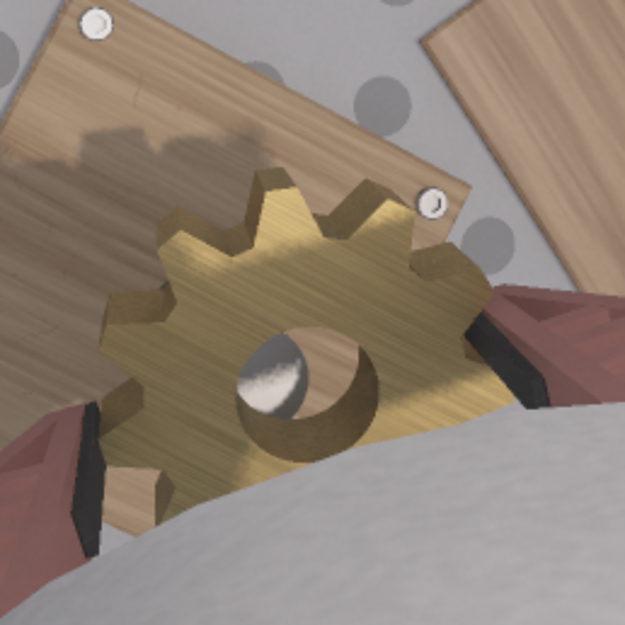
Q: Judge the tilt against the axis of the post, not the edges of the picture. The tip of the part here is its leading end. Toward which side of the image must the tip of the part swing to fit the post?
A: Left

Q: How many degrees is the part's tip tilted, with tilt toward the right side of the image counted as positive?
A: 7°

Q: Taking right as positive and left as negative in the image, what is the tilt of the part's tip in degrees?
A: 7°

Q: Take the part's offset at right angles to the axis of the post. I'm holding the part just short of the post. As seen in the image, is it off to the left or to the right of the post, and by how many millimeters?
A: To the right, 4.1 mm

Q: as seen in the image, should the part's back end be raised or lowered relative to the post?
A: it should be raised.

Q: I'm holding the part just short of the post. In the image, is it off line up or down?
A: up

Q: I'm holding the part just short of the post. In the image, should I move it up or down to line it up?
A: down

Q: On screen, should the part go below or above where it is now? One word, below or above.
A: below
